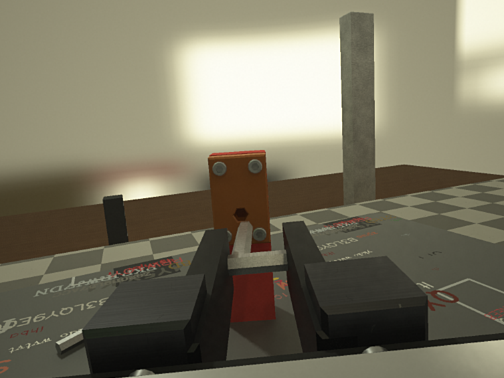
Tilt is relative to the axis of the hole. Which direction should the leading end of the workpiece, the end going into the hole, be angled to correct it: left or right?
left
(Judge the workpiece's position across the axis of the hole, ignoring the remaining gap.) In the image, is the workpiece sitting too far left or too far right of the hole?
Right
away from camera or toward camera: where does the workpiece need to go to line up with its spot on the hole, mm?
toward camera, 1.2 mm
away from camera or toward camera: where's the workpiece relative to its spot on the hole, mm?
away from camera, 1.2 mm
